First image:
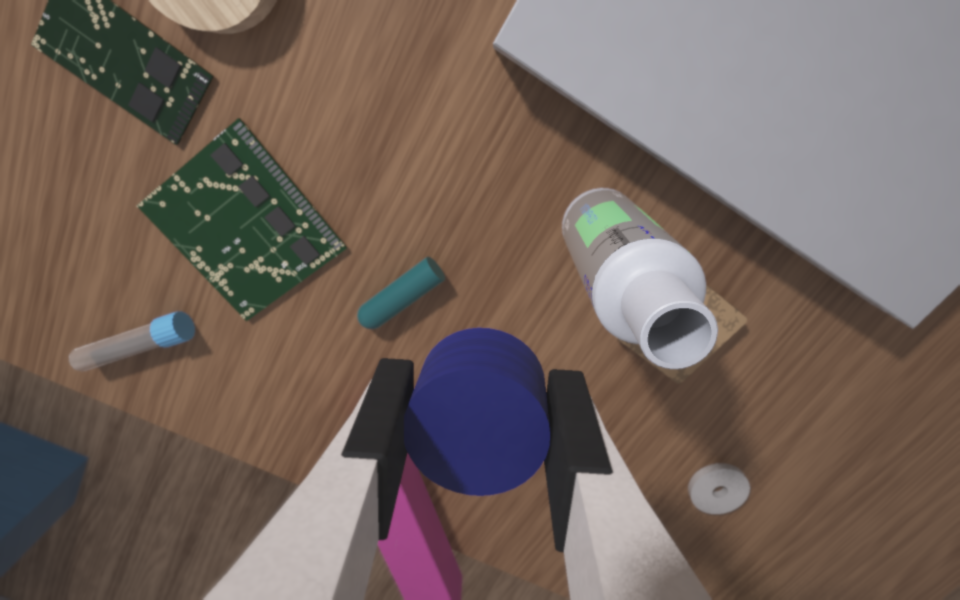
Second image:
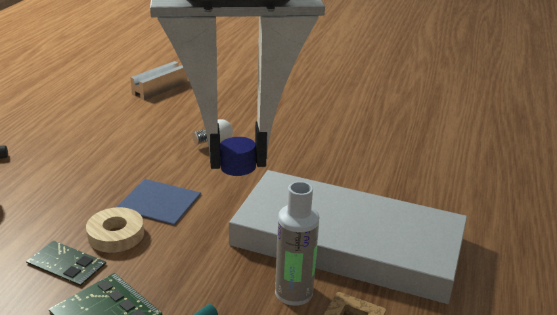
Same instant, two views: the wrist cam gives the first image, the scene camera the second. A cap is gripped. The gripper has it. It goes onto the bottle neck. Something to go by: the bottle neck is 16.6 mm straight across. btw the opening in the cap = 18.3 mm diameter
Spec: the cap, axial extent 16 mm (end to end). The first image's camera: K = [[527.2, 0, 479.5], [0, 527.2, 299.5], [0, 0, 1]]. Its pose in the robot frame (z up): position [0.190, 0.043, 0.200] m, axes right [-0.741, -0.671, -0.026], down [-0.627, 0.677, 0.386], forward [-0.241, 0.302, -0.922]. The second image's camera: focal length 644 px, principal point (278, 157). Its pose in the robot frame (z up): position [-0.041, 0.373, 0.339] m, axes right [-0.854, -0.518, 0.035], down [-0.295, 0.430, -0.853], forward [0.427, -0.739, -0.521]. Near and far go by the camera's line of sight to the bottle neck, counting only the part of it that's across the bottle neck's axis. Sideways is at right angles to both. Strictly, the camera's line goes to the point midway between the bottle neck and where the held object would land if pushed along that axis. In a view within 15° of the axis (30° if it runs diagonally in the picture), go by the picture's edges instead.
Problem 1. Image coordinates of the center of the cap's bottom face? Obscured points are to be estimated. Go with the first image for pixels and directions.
(482, 384)
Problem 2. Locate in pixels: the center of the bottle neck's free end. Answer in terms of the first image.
(679, 336)
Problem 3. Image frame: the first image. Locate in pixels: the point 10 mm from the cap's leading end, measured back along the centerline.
(478, 414)
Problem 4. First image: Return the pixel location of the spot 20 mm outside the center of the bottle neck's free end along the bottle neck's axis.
(714, 385)
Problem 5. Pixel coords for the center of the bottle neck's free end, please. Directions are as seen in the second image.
(300, 187)
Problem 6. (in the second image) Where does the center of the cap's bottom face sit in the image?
(238, 167)
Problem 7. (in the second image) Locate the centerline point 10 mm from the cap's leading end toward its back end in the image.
(237, 153)
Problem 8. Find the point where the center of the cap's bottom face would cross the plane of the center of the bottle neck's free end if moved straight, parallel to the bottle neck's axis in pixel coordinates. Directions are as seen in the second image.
(238, 193)
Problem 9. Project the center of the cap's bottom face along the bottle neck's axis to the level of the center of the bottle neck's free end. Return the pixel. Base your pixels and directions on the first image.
(484, 335)
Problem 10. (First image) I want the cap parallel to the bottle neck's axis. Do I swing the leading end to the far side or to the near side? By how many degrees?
3 degrees to the near side
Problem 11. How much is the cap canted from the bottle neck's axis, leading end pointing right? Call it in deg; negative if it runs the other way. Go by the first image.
2
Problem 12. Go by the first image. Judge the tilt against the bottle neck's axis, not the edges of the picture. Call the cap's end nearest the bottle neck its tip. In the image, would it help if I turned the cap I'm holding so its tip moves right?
No
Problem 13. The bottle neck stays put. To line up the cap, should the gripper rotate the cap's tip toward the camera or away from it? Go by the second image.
Rotate the tip 2° away from the camera.
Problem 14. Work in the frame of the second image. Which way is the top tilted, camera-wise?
Away from the camera.
